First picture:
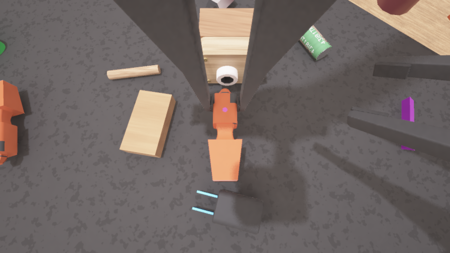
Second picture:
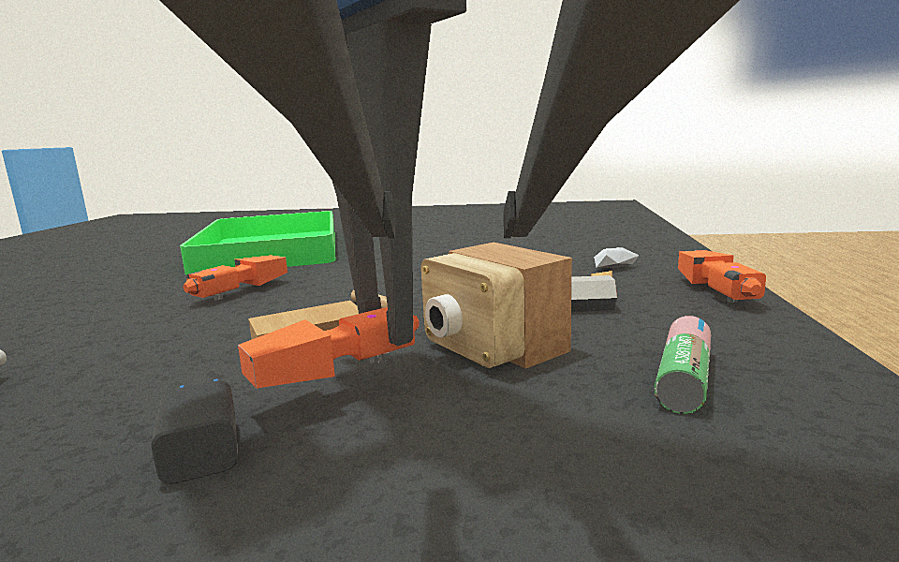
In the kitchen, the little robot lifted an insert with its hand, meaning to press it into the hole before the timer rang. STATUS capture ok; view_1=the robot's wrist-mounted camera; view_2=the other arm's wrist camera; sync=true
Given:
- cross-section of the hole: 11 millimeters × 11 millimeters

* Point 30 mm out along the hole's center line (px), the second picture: [380, 333]
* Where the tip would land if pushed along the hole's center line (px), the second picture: [433, 316]
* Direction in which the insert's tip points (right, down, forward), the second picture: [0.81, -0.18, 0.57]
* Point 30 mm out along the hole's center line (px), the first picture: [227, 110]
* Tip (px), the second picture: [415, 321]
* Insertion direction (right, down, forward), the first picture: [0.00, -0.95, 0.31]
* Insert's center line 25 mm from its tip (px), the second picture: [368, 334]
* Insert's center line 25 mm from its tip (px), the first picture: [225, 116]
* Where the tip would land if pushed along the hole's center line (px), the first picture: [224, 80]
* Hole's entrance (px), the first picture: [227, 80]
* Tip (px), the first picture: [224, 90]
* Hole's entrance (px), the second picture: [436, 317]

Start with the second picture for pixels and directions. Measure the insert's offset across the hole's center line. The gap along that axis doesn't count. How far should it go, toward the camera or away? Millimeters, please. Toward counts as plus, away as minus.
+1.8 mm
